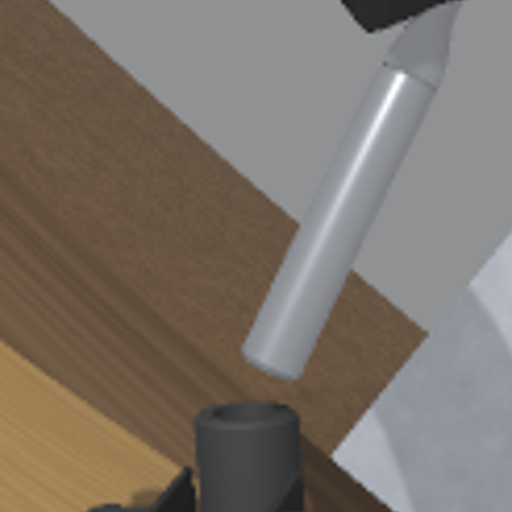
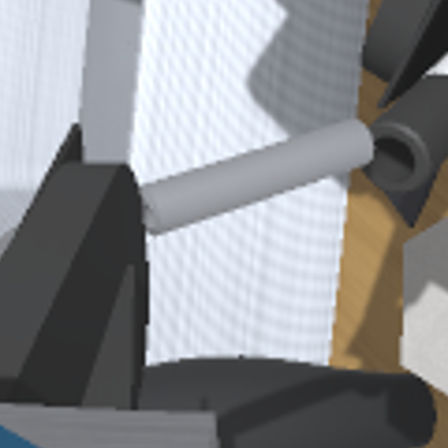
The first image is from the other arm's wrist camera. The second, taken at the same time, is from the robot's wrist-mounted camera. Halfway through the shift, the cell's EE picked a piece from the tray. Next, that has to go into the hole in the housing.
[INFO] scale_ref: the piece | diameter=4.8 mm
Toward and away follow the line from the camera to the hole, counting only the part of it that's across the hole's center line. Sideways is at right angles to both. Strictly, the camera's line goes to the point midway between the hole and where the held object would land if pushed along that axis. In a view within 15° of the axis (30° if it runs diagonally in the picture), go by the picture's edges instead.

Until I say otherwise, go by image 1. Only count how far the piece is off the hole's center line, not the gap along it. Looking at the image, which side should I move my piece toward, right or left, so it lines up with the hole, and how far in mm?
Left, 1.8 mm

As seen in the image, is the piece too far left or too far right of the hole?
Too far right

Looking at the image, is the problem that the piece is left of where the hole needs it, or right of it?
It's right of it.

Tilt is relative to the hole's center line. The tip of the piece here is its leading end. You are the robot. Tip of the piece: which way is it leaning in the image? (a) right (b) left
b

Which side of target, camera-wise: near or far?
Near.

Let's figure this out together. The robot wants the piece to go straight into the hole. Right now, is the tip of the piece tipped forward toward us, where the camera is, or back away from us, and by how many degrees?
Forward toward us, 3.9 degrees.

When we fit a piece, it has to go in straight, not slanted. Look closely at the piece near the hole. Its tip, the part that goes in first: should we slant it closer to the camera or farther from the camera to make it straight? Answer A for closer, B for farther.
B
